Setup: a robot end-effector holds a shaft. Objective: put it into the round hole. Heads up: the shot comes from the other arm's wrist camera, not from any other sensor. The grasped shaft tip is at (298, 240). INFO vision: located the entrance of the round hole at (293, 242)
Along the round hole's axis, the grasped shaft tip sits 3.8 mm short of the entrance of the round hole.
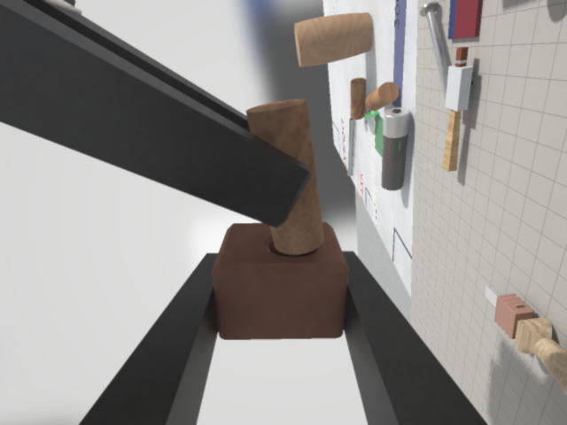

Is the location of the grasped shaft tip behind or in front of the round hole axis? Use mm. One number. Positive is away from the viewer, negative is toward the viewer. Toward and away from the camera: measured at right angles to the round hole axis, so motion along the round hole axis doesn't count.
-5.5

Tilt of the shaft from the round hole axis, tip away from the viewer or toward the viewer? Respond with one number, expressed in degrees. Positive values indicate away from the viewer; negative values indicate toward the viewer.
5

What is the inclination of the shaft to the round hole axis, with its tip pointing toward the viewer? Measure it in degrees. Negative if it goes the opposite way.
-5

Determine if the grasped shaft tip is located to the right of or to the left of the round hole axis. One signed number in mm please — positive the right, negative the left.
1.8

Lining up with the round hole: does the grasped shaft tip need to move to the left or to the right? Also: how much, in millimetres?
left, 1.8 mm

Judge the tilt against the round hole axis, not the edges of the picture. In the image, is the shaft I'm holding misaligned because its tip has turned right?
Yes

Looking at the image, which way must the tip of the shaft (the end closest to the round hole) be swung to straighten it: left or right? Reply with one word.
left

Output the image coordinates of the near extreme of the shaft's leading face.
(299, 254)

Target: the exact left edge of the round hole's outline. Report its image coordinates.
(268, 242)

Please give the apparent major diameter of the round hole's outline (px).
50 px

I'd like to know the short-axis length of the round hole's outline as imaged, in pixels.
23 px

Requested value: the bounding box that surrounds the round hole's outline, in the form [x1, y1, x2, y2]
[268, 232, 318, 255]

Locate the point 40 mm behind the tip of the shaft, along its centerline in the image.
(277, 111)

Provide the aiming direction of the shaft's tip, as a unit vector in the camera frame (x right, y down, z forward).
[0.16, 0.89, 0.43]

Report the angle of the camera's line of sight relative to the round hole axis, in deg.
63°

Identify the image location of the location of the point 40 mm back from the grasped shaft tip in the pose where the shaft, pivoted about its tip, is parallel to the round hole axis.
(300, 107)

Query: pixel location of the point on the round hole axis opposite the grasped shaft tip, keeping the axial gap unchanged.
(293, 232)

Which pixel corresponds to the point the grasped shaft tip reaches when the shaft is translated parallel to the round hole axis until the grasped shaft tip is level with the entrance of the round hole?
(298, 250)
